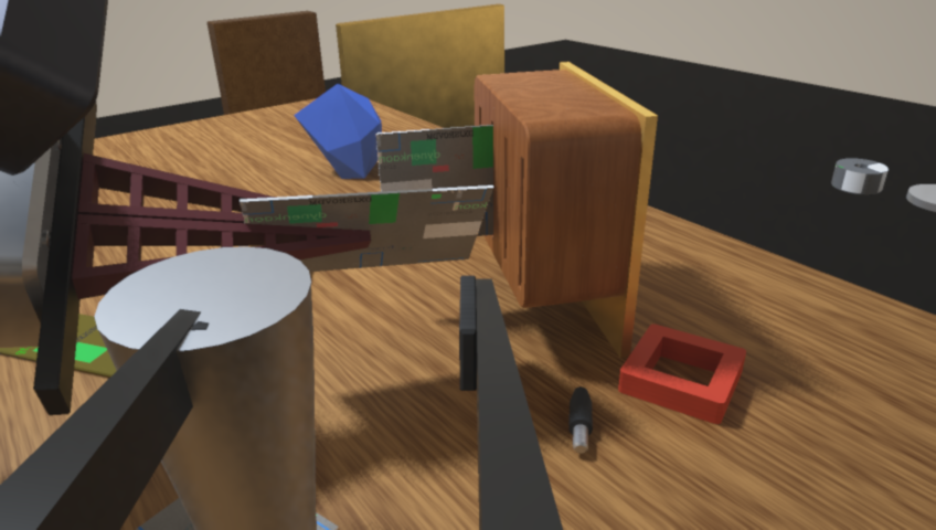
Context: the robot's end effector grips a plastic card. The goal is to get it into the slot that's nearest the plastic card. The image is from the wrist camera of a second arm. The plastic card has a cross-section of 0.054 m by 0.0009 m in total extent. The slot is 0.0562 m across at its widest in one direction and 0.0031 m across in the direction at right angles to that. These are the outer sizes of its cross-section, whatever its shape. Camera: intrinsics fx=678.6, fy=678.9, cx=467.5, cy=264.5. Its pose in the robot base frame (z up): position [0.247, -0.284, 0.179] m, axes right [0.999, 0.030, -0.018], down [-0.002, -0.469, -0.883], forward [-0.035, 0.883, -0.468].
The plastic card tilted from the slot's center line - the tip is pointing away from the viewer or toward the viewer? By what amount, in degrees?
away, 3°

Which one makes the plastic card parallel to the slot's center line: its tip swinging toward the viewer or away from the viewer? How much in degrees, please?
toward, 3°

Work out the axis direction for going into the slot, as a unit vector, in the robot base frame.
[0.97, 0.23, 0.00]

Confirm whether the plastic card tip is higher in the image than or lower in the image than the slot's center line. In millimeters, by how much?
higher, 1.8 mm

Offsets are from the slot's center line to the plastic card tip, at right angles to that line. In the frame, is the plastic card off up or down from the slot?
up

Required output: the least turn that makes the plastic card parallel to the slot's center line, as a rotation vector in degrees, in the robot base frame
[1, -3, -2]

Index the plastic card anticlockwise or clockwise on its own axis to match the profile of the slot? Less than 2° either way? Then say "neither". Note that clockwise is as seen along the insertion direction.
anticlockwise

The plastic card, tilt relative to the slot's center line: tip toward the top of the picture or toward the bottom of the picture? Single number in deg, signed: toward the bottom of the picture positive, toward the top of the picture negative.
2

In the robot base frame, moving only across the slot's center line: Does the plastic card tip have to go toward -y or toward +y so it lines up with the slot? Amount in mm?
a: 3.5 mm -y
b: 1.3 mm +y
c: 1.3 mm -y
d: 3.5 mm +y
d
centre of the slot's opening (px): (520, 226)
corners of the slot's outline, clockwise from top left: (521, 157), (523, 160), (520, 288), (518, 285)
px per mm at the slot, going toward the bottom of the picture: 2.5
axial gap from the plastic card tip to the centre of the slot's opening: 17.4 mm
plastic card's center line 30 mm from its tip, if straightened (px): (403, 233)
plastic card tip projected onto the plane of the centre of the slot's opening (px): (523, 221)
